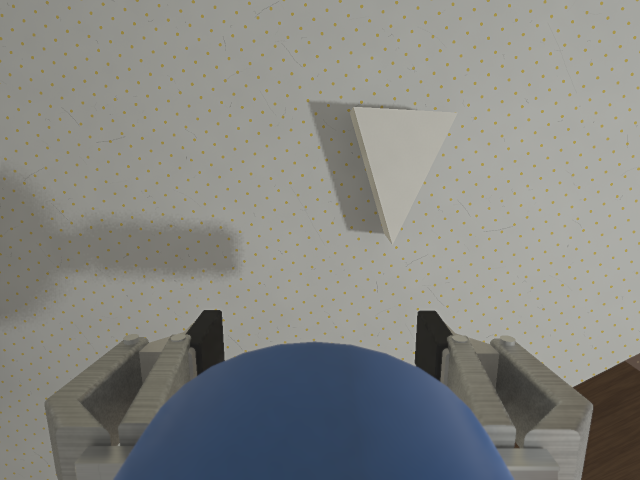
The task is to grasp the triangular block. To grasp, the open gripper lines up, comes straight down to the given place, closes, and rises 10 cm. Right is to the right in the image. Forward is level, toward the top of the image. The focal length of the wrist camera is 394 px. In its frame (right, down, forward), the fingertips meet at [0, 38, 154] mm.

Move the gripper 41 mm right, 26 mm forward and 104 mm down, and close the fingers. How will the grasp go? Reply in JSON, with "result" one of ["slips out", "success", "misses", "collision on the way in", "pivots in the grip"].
{"result": "success"}
